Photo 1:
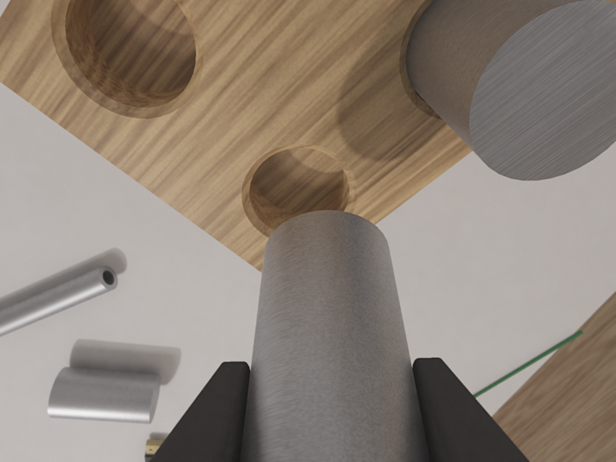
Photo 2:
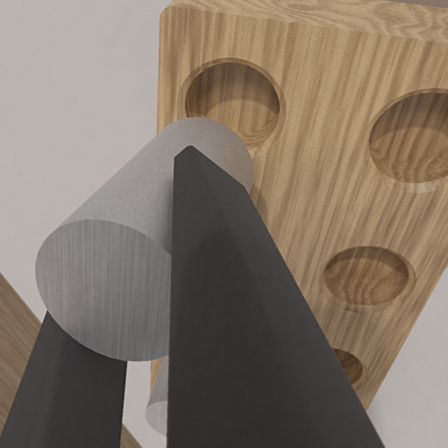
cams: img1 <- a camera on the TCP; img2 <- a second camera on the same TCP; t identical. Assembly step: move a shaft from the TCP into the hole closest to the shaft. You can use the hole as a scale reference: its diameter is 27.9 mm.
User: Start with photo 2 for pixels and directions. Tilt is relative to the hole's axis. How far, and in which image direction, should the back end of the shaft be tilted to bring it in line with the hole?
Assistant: 6.0° to the right
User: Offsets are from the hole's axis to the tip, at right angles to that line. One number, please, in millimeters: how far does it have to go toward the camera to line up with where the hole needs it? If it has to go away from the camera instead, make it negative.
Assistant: +4 mm
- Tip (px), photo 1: (326, 257)
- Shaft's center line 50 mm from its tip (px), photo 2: (120, 284)
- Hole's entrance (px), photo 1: (300, 198)
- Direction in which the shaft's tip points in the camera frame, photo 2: [0.28, -0.47, 0.84]
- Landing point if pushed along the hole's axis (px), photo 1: (317, 196)
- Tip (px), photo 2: (199, 170)
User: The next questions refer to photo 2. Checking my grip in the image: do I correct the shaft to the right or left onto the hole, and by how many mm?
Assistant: Right, 2 mm
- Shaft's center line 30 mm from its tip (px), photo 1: (331, 389)
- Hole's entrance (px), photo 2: (230, 113)
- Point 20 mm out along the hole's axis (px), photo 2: (218, 146)
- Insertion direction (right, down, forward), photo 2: [0.22, -0.60, 0.77]
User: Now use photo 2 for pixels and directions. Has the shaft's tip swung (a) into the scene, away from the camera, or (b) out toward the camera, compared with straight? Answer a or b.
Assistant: a
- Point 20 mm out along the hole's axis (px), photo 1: (303, 240)
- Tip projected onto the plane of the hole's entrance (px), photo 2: (218, 122)
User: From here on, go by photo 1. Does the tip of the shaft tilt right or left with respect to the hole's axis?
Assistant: Right
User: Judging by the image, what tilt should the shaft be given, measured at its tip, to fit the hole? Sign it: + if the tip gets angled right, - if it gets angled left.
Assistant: -4.2°
